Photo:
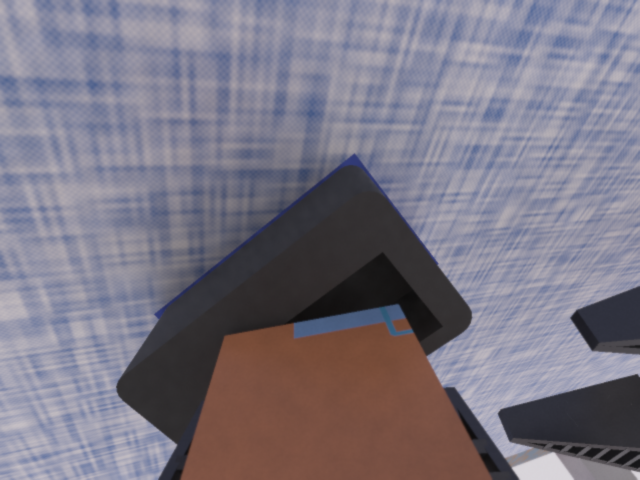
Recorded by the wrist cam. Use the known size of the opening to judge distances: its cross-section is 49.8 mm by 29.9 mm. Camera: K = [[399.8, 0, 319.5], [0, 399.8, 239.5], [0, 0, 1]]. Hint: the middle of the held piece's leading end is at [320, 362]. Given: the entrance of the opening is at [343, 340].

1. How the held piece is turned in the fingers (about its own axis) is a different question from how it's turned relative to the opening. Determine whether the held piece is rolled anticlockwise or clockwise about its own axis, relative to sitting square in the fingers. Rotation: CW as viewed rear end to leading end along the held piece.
anticlockwise

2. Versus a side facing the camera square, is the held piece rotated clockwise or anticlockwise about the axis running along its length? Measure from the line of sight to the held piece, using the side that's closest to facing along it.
anticlockwise

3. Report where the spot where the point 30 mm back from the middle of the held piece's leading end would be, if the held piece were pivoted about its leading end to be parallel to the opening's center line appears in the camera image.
[325, 448]

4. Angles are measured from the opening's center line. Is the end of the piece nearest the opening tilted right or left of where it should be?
left

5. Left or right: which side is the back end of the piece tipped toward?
Right

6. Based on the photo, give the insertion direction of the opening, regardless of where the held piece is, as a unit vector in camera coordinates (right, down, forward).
[-0.03, -0.33, 0.94]

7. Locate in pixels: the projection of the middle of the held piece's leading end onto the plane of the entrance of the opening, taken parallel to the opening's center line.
[320, 357]

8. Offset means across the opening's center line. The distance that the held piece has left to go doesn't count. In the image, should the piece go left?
No

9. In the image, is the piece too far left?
Yes

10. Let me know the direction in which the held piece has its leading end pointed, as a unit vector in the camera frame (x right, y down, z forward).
[-0.06, -0.31, 0.95]

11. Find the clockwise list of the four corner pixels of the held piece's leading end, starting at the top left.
[227, 336], [396, 305], [406, 386], [249, 415]

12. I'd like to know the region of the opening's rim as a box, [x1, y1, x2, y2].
[244, 251, 443, 416]

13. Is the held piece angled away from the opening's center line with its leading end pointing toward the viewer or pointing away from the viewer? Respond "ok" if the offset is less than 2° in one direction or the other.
ok

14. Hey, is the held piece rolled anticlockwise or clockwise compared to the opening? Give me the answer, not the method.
clockwise

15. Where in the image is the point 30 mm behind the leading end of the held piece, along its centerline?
[328, 445]

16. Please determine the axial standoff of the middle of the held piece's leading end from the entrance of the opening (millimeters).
2.6 mm

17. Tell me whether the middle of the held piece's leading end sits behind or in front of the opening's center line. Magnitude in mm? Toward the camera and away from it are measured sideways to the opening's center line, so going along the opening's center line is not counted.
behind, 5.0 mm

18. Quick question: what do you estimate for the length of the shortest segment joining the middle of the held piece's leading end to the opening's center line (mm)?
8.8 mm
